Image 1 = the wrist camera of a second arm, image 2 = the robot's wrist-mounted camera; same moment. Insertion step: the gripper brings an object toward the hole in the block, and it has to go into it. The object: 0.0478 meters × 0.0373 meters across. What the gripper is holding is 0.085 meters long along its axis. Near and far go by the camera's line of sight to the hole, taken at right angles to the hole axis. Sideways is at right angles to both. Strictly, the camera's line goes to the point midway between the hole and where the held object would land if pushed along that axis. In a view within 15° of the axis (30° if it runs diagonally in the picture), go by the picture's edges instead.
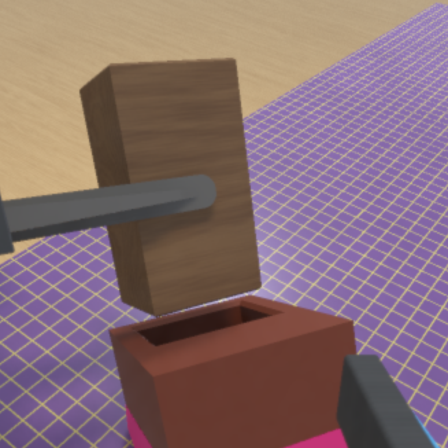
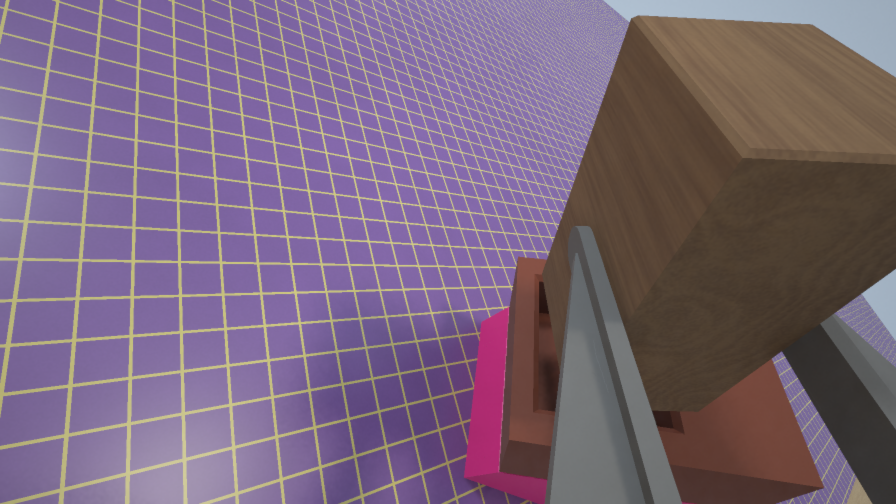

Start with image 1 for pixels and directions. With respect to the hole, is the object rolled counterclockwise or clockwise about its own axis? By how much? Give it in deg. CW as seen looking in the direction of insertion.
8° counterclockwise

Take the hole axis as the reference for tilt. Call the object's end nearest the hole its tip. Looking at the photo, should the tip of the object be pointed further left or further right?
It should be pointed further right.

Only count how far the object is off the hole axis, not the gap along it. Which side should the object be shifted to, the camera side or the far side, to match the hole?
The far side, 1 mm.

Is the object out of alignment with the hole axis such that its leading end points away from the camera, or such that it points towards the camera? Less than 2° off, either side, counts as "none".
away

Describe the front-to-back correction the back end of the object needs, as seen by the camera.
Leaning away from the camera
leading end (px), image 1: (190, 296)
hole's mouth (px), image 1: (203, 320)
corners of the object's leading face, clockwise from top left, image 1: (124, 303), (216, 280), (259, 289), (156, 317)
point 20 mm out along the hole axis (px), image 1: (194, 274)
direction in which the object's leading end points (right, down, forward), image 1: [0.14, 0.94, 0.30]
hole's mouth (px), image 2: (598, 342)
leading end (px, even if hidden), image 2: (609, 335)
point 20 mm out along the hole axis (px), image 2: (615, 310)
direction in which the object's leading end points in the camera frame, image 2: [-0.04, 0.66, 0.75]
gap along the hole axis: 11 mm
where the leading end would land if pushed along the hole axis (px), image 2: (600, 352)
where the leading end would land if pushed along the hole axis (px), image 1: (194, 322)

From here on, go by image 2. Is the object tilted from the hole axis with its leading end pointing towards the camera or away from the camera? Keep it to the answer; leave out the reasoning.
towards

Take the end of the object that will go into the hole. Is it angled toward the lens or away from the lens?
Toward the lens
